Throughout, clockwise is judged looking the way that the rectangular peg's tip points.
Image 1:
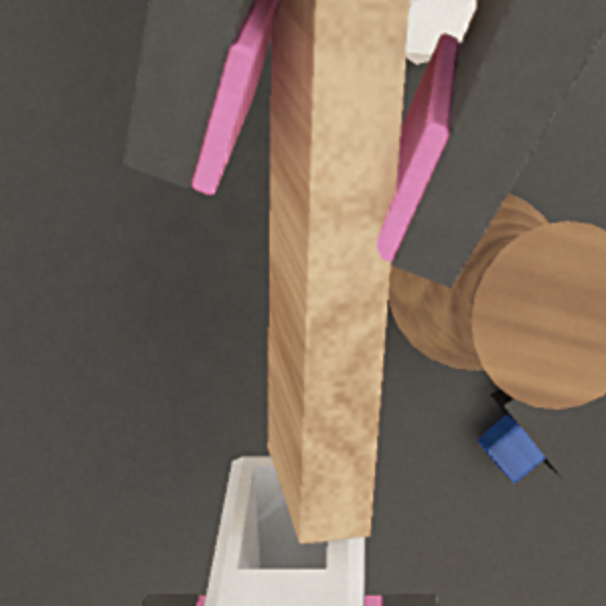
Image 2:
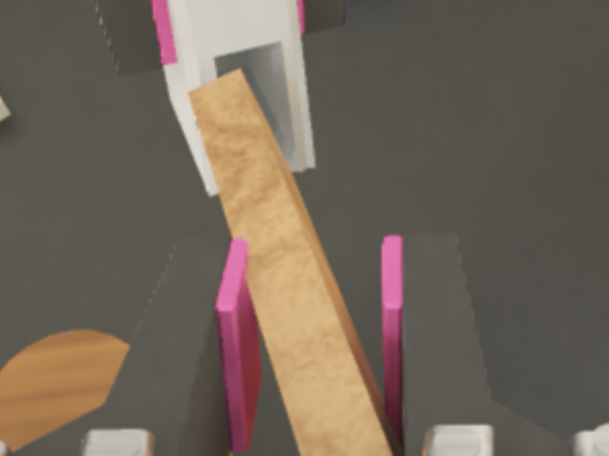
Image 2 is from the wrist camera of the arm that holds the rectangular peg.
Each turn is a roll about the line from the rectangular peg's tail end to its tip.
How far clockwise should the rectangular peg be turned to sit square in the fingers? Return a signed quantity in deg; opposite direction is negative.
17
